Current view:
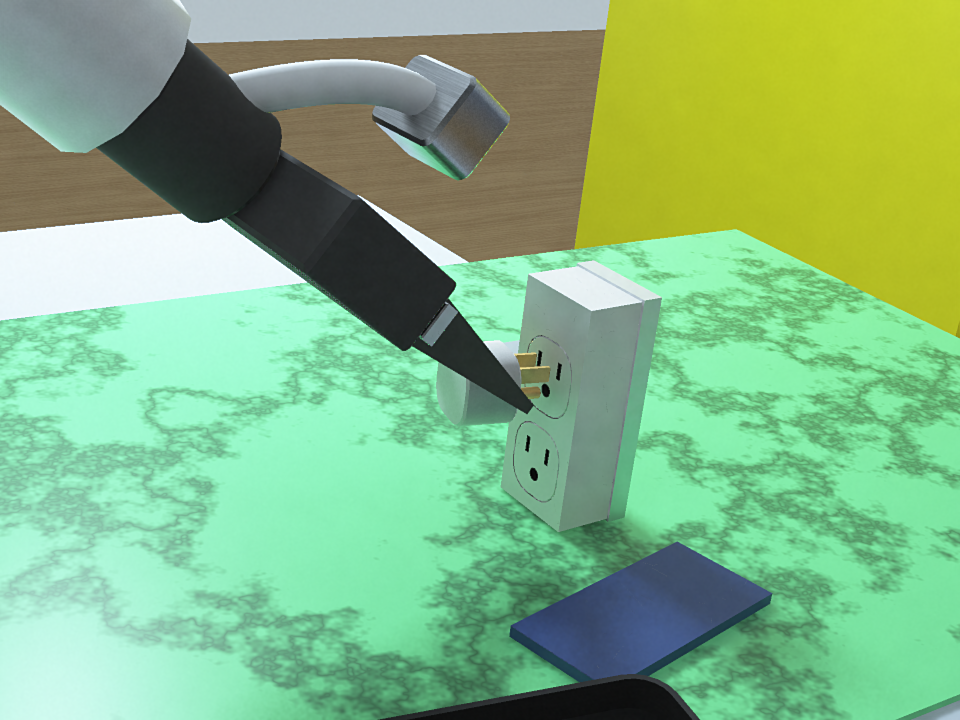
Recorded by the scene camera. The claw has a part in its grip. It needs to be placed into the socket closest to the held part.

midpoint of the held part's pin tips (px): (540, 378)
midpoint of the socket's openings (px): (547, 377)
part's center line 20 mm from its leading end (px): (494, 382)
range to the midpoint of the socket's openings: 58.1 cm
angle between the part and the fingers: 40.8 deg
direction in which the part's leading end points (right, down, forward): [0.92, -0.06, 0.40]
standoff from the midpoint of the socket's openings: 4 mm
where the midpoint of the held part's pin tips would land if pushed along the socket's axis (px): (549, 377)

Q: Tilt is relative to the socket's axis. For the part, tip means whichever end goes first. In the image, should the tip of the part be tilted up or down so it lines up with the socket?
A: up

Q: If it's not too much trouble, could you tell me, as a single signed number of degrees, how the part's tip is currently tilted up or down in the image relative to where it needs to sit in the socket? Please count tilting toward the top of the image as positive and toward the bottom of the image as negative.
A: -6.9°

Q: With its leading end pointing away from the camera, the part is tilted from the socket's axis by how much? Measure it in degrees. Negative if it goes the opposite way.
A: -10.3

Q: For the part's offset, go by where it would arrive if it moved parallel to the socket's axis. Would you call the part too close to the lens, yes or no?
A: Yes

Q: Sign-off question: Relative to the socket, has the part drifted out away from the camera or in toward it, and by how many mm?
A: In toward the camera, 1 mm
